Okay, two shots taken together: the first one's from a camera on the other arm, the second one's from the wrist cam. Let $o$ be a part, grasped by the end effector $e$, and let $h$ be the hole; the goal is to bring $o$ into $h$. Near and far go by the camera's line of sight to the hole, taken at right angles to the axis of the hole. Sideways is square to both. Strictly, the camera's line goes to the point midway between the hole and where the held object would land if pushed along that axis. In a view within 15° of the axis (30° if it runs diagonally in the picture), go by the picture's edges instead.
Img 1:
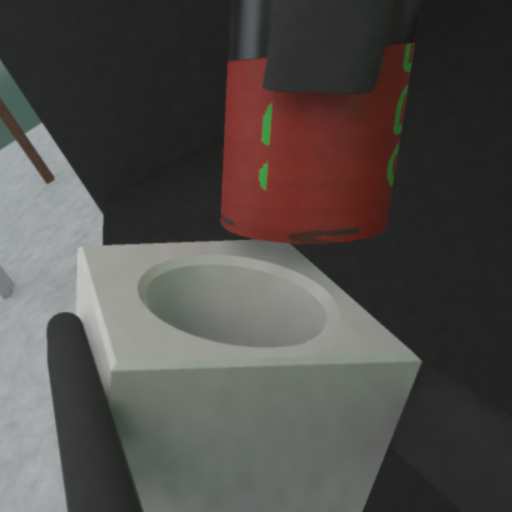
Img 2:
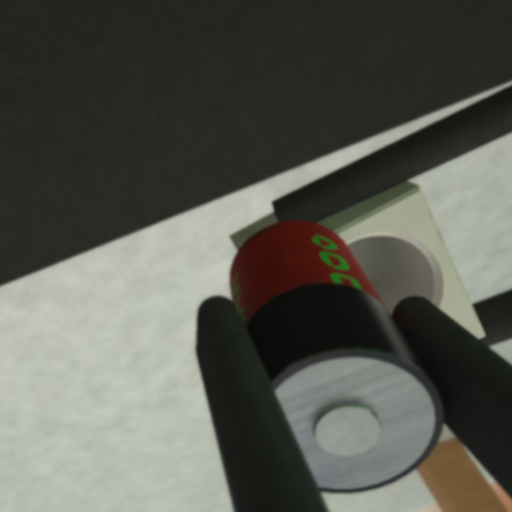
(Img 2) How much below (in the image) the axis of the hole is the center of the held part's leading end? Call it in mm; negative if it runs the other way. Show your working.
Tip at (290, 276), hole at (375, 295)
Gap along the axis ≈ 7.0 mm
Pushed straight in, it lands at (284, 268)
Its miss has a component of 26.7 px toward the top of the picture
Scale that way ≈ 3.32 px/mm
Offset = 26.7 / 3.32 = 8.0 mm
Answer: -8.0
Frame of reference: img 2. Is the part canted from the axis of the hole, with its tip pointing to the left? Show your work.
Tip at (290, 276)
50 mm back along its center line: (332, 389)
If it were straight, that would be at (359, 364)
The difference has a component of 23.2 px to the left
At about 5.22 px/mm, that's 23.2 / 5.22 = 4.4 mm
Its back end leans asin(4.4 / 50) = 5° that way, so its tip points to the right
Answer: No
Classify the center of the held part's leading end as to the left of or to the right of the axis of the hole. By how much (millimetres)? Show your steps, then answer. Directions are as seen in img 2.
Tip at (290, 276), hole at (375, 295)
Gap along the axis ≈ 7.0 mm
Pushed straight in, it lands at (284, 268)
Its miss has a component of 94.5 px to the left
Scale that way ≈ 3.54 px/mm
Offset = 94.5 / 3.54 = 26.7 mm
Answer: Left, 26.7 mm
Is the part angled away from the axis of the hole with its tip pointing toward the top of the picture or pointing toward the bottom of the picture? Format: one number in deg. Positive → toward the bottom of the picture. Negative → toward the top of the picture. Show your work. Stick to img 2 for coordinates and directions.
Tip at (290, 276)
50 mm back along its center line: (332, 389)
If it were straight, that would be at (359, 364)
The difference has a component of 26.5 px toward the bottom of the picture
At about 4.63 px/mm, that's 26.5 / 4.63 = 5.7 mm
Its back end leans asin(5.7 / 50) = 7° that way, so its tip points toward the top of the picture
Answer: -7
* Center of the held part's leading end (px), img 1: (298, 223)
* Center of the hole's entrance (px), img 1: (232, 294)
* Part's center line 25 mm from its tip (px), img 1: (309, 109)
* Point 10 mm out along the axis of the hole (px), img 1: (240, 249)
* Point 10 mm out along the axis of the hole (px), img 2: (390, 308)
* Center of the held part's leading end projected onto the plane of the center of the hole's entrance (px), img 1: (292, 251)
